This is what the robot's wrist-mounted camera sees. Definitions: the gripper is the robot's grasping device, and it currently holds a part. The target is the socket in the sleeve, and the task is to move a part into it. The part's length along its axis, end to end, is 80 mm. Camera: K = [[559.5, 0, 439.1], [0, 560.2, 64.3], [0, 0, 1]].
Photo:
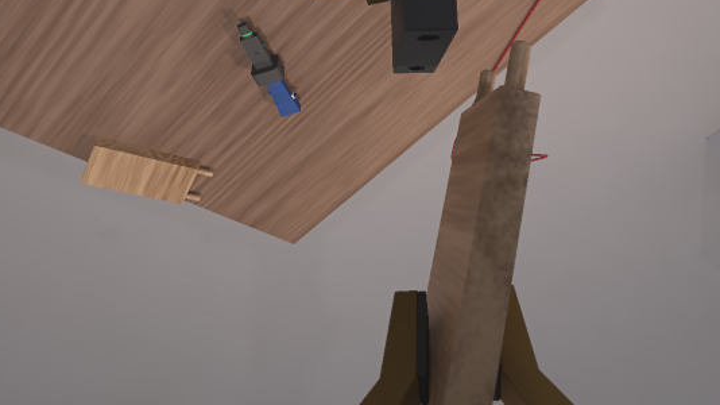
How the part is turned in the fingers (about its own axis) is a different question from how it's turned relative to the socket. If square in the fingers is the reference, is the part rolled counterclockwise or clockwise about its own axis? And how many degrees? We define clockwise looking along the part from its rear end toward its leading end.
Clockwise, 10°
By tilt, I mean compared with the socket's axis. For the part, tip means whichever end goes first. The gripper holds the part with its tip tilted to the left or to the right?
The tip is tilted to the right.
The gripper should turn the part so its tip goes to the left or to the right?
So the tip goes to the left.
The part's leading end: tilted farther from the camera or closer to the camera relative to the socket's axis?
Farther
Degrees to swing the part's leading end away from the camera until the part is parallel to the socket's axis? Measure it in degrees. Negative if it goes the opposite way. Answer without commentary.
-2
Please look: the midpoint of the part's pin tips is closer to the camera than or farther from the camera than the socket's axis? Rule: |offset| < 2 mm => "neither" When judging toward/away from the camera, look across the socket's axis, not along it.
neither
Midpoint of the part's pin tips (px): (503, 58)
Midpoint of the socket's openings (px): (421, 54)
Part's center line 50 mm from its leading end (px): (464, 280)
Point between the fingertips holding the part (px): (455, 303)
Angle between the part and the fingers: 48°
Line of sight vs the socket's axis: 76°
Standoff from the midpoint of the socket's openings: 2 mm
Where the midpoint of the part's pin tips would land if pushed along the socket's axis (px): (503, 49)
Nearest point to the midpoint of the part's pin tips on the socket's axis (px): (421, 64)
